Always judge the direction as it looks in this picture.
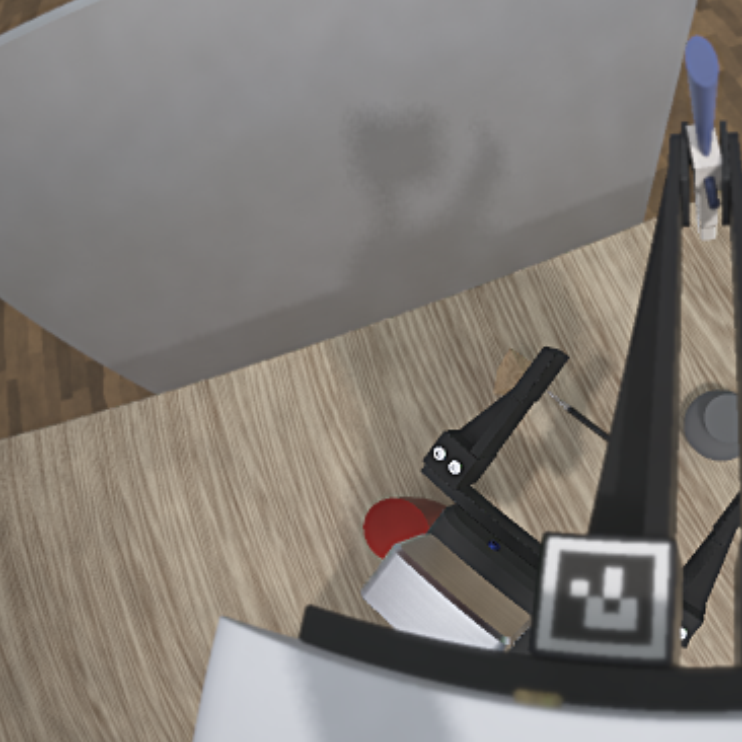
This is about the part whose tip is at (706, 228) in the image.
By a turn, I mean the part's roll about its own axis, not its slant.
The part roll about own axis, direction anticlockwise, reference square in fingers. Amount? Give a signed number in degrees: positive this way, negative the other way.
+9
